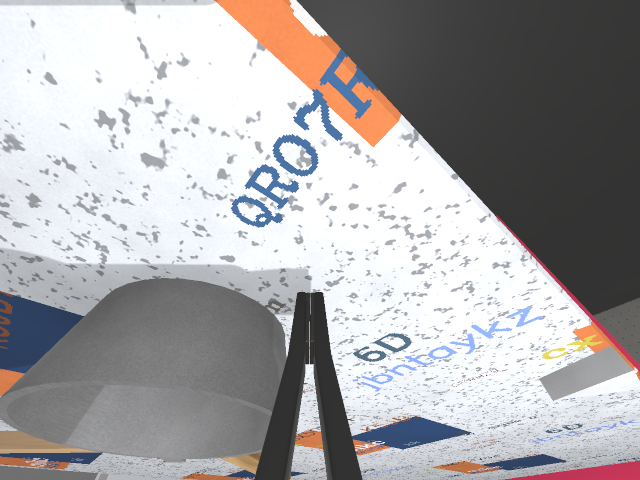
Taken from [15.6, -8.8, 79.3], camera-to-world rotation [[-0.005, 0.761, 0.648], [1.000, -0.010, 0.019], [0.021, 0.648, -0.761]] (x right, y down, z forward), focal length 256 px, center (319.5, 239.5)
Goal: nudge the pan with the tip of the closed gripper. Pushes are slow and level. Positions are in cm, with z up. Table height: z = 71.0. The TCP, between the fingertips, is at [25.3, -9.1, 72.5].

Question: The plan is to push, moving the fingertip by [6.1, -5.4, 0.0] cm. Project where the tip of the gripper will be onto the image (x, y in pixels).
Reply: [221, 367]

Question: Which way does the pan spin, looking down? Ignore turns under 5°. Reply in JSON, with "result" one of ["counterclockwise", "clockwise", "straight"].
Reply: {"result": "clockwise"}

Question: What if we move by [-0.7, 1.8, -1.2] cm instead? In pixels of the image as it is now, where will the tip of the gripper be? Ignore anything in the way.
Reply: [349, 273]

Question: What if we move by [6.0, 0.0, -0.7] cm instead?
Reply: [312, 354]

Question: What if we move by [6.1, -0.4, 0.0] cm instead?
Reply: [305, 365]
